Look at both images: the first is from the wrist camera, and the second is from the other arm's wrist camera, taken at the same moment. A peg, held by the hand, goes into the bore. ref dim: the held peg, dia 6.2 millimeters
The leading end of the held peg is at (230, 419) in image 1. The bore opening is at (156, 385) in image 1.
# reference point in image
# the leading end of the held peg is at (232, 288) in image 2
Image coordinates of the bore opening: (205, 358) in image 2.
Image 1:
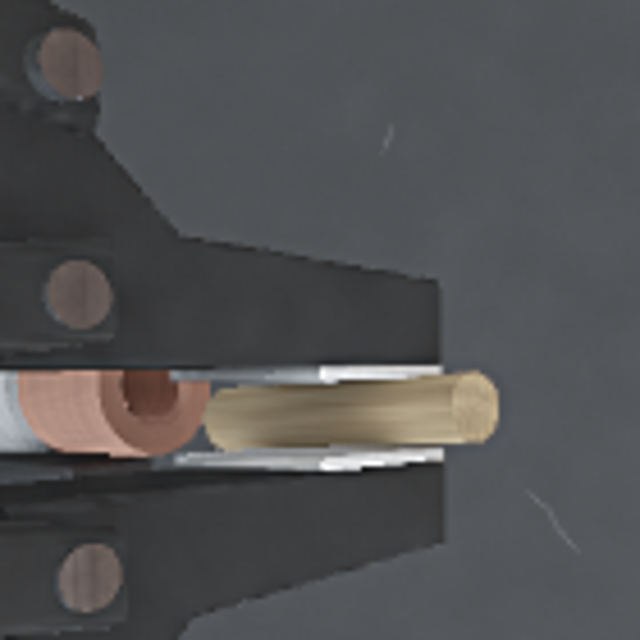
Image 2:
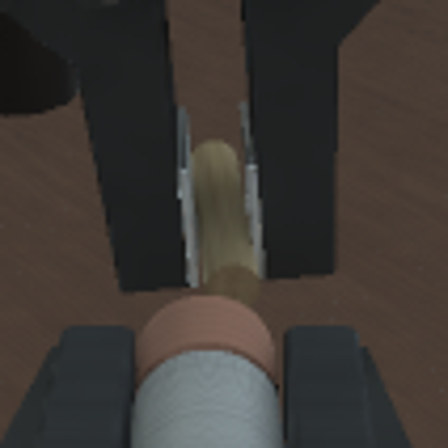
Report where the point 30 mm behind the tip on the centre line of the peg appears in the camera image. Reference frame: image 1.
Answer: (464, 407)
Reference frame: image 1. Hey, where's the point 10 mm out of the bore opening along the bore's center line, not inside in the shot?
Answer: (233, 384)
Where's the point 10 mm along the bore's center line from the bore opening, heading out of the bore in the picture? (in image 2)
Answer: (204, 316)
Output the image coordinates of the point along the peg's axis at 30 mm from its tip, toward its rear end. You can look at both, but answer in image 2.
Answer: (214, 166)
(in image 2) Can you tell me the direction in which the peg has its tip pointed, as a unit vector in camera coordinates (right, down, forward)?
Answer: [0.08, 0.37, -0.92]
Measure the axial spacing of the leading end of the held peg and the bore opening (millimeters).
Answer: 11.7 mm
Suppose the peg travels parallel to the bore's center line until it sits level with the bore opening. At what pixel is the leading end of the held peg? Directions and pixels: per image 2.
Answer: (235, 336)
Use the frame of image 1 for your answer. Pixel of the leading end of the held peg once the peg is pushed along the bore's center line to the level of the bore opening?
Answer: (140, 418)
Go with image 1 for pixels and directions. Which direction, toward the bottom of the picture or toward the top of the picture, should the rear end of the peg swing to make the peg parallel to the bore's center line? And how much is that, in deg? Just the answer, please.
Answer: down, 2.3°
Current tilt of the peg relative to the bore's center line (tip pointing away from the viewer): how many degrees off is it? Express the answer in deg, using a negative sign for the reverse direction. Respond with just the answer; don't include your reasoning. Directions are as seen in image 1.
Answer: 6.7
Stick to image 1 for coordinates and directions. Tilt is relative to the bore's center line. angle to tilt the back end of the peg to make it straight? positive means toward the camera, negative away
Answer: -6.7°
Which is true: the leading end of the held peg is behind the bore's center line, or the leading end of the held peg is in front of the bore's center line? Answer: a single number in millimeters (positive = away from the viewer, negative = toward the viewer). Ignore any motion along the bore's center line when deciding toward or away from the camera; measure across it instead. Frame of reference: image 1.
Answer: -2.1
